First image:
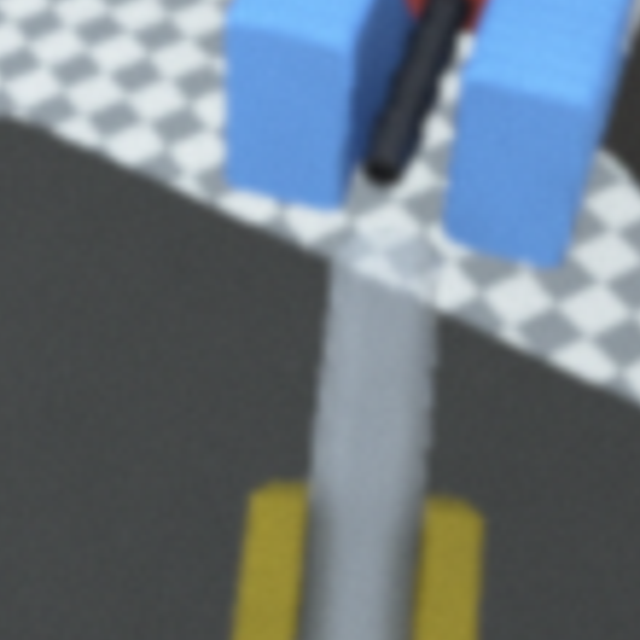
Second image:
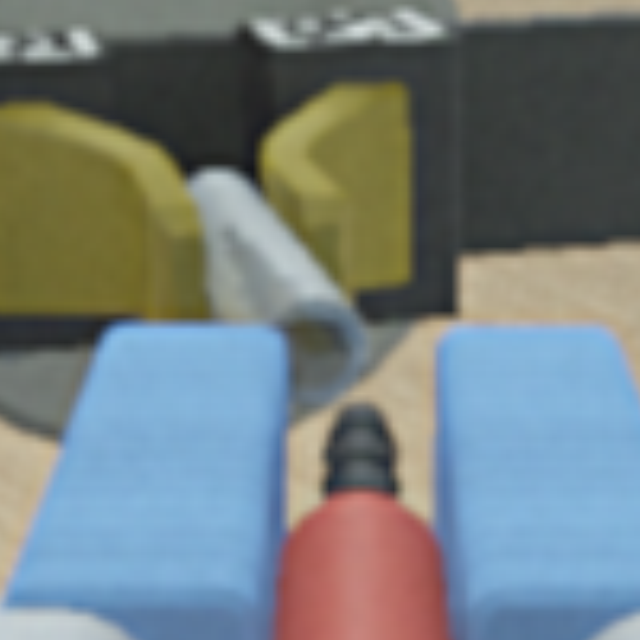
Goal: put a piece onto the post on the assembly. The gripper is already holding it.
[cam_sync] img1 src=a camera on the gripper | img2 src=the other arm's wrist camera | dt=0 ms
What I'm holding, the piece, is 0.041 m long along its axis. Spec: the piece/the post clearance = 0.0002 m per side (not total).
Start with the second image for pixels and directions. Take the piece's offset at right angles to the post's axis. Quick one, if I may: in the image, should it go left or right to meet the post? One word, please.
right
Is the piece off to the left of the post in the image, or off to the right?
It's off to the left.
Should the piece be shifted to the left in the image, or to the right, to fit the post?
It should be shifted to the right.
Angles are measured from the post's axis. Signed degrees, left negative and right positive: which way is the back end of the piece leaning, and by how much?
-11.9°
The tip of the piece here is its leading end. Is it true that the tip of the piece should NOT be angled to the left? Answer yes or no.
no
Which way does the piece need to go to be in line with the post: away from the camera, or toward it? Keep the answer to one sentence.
It needs to go away from the camera.
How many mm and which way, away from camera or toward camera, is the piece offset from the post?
1.5 mm toward the camera.
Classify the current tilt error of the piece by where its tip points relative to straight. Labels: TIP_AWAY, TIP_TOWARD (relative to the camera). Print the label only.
TIP_TOWARD
